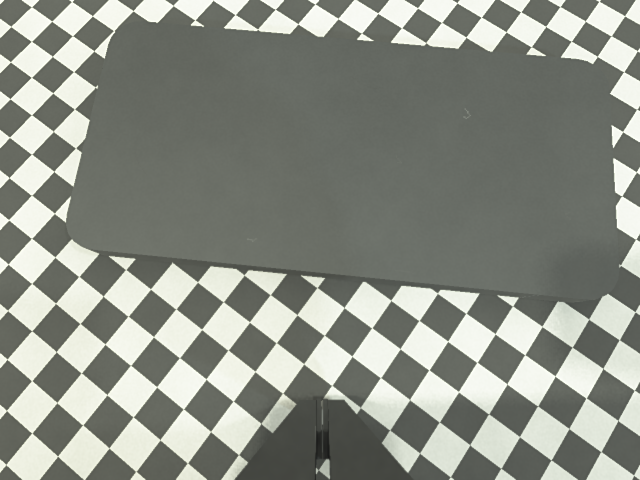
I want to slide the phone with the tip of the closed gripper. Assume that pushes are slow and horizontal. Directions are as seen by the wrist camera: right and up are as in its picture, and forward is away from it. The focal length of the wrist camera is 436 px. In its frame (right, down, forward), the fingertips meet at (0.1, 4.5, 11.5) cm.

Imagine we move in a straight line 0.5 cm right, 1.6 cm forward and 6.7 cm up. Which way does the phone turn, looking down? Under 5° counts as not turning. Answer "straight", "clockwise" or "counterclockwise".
straight

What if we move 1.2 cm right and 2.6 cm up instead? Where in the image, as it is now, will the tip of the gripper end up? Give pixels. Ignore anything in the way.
(366, 314)
